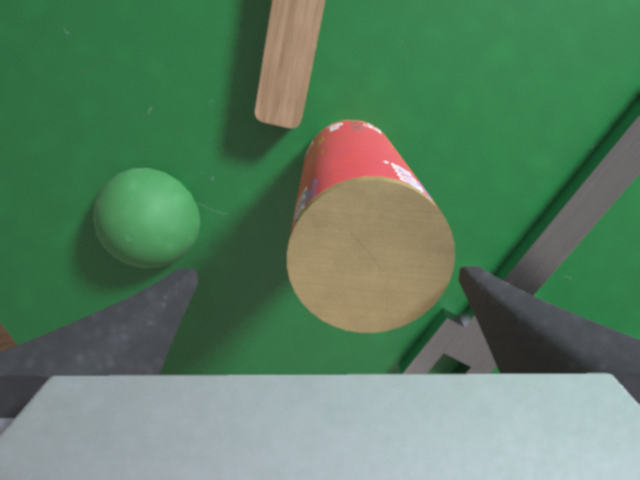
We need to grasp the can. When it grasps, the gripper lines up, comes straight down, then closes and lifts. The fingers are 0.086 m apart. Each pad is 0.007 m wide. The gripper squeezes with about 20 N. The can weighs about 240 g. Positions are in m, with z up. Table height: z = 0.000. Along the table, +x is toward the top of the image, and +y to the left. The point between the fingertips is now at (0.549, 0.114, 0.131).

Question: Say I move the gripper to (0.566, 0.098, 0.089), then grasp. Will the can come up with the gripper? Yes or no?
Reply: Yes
